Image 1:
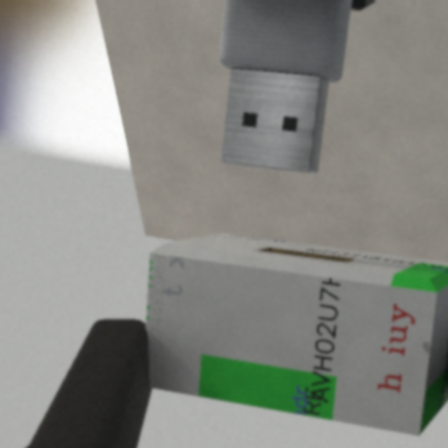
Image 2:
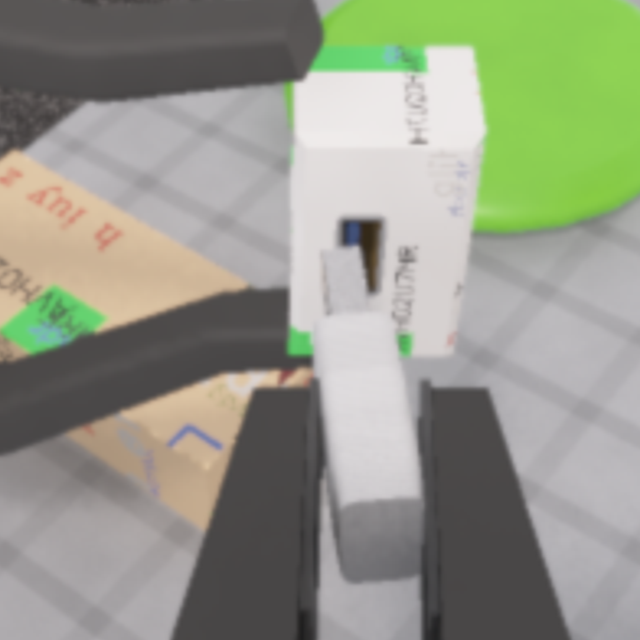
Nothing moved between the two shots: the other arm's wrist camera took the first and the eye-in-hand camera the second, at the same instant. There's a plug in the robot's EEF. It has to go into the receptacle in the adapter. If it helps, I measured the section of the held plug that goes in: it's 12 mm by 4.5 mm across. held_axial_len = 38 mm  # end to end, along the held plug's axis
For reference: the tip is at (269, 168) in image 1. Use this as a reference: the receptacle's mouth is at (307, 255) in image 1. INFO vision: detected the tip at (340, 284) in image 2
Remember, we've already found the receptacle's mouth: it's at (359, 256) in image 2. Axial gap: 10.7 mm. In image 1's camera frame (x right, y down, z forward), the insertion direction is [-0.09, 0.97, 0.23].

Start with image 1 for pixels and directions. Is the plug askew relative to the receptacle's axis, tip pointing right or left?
left

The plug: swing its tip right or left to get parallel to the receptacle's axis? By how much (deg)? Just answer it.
1.7 degrees right

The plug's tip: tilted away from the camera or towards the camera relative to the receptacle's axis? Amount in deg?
4.8 degrees towards

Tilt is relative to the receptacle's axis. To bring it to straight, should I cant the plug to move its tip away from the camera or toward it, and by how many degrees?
Tip away from the camera, 4.8°
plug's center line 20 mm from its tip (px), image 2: (360, 409)
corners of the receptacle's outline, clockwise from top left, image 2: (342, 219), (382, 219), (375, 292), (337, 292)

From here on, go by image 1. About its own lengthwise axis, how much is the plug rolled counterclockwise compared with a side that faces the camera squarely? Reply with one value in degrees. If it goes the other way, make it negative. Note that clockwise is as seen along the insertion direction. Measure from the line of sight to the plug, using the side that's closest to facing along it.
-16.3
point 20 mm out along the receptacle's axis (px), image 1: (321, 99)

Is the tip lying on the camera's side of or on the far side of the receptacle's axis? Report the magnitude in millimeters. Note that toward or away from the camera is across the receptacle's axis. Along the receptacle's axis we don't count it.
1.0 mm to the camera's side

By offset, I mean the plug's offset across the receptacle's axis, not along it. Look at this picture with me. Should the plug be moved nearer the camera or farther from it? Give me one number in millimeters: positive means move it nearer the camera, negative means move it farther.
-1.0 mm
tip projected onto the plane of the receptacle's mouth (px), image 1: (262, 251)
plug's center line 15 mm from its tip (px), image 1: (283, 49)
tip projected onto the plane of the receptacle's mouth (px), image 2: (338, 225)
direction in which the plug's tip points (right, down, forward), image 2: [-0.06, -0.71, 0.70]

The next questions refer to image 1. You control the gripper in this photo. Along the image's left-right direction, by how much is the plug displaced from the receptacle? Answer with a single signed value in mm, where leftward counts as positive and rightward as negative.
+5.9 mm

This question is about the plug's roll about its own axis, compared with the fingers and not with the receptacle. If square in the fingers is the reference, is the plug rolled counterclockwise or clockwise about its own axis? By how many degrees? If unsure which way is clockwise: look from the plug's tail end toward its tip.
0.0 degrees

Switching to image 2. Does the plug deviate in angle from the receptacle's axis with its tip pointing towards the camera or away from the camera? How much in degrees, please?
0.5 degrees towards

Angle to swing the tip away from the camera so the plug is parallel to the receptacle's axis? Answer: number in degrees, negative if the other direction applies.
0.5

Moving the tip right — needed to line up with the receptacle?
yes

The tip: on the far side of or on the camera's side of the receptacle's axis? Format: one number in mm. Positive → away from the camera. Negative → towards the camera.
-5.5

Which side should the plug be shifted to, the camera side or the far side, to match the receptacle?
The far side, 5.5 mm.
